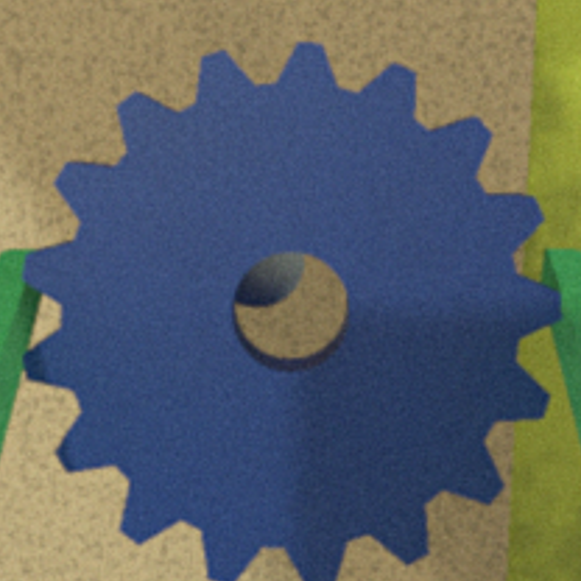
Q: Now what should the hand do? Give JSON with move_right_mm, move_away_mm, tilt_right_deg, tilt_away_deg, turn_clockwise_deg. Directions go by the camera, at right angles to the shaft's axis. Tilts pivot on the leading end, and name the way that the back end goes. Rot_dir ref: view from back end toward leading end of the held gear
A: {"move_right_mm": -4.3, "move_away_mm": -2.0, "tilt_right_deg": 0, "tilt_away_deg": 12, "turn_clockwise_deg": 0}

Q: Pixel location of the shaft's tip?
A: [255, 260]

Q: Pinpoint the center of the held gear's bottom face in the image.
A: [290, 301]

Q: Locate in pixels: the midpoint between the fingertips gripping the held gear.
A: [292, 264]

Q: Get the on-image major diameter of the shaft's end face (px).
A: 98 px

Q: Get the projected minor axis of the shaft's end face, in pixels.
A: 94 px

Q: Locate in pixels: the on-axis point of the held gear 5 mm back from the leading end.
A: [290, 308]

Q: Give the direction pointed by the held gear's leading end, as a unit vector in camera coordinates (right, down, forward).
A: [0.00, 0.08, 1.00]

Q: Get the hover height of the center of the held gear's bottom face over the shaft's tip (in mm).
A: 7 mm

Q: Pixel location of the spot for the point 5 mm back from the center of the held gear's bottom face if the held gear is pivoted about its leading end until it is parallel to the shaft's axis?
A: [290, 318]

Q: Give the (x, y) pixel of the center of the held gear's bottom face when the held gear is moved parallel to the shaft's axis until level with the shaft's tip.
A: [291, 281]
